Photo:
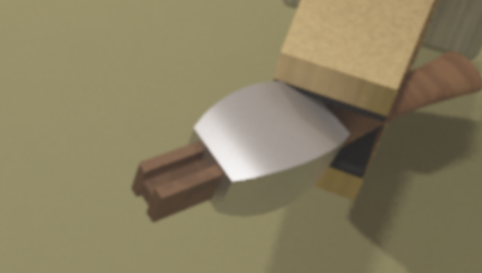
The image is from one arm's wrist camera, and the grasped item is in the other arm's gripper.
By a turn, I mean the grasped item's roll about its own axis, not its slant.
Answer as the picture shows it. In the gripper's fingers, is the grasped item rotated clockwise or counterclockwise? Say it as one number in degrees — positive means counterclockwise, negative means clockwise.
-11
